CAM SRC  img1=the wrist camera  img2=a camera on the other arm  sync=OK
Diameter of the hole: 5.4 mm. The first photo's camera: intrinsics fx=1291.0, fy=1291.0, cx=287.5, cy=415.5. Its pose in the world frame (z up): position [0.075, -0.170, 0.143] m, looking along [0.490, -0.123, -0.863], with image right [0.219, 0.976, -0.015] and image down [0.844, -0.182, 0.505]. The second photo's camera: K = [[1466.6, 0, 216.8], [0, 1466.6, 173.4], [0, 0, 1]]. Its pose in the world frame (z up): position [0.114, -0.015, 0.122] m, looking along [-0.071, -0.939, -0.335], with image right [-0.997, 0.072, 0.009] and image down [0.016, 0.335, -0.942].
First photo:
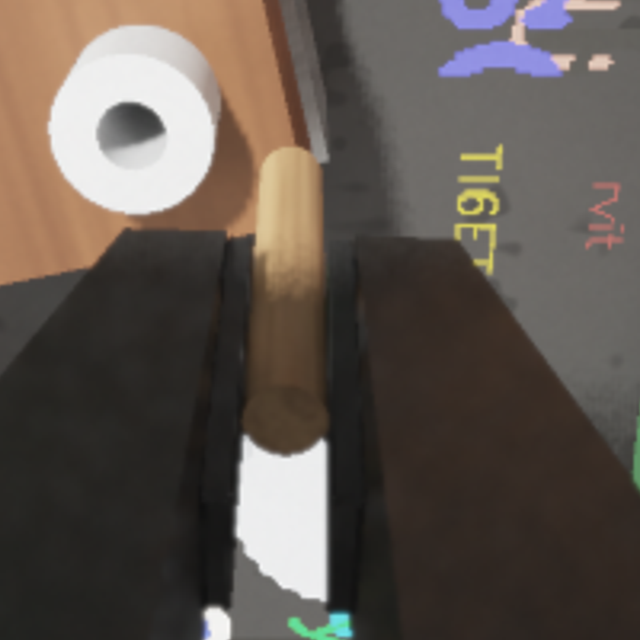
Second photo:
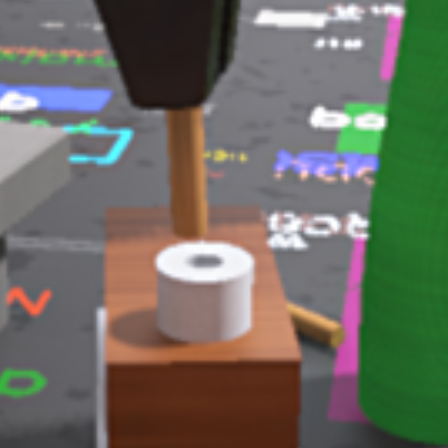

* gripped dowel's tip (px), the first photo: (291, 175)
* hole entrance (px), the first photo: (131, 136)
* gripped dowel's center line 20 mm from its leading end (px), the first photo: (287, 314)
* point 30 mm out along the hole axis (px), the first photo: (67, 307)
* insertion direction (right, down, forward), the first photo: [0.01, -0.50, 0.86]
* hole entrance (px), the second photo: (204, 261)
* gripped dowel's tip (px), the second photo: (190, 231)
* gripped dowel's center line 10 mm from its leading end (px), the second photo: (186, 152)
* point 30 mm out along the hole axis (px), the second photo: (205, 35)
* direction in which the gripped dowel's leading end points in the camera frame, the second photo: [0.04, 0.94, 0.33]
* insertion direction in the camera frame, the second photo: [-0.01, 0.94, 0.34]
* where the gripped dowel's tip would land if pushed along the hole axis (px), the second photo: (189, 300)
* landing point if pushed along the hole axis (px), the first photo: (292, 134)
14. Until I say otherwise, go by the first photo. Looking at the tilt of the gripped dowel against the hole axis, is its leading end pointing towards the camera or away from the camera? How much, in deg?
3 deg towards
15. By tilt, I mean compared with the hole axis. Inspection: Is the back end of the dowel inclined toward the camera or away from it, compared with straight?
The back end is inclined 3° away from the camera.
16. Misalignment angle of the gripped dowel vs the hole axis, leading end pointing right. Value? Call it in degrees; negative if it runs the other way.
-1
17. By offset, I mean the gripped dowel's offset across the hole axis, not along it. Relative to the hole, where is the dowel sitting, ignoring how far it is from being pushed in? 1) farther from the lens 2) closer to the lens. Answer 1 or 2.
2
